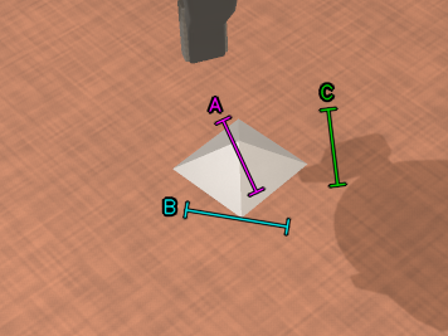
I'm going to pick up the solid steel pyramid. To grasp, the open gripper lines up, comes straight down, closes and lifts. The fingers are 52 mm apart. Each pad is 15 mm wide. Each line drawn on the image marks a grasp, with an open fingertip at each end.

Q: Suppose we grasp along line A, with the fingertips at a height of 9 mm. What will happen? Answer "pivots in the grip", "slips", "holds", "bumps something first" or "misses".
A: slips
